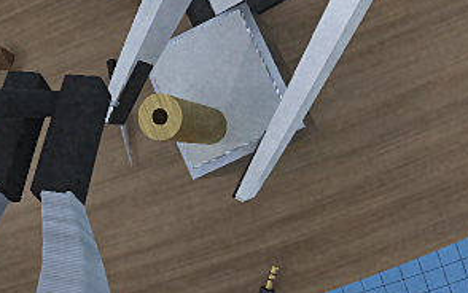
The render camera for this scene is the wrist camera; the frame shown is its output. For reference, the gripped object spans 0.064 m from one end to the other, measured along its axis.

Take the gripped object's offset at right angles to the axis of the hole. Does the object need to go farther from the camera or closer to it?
Farther from the camera, by 4.6 mm.
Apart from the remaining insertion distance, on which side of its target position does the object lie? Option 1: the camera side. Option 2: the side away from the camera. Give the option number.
1
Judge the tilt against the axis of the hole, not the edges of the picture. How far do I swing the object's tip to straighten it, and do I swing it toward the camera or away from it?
3°, toward the camera
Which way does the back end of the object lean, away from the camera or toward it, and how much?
Toward the camera, 3 degrees.
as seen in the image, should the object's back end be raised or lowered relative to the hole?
it should be raised.
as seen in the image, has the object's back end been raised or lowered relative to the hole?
it's been lowered.
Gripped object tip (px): [117, 103]
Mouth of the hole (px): [159, 116]
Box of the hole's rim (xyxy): [151, 108, 167, 125]
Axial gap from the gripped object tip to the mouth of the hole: 46.8 mm
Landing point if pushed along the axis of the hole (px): [172, 115]
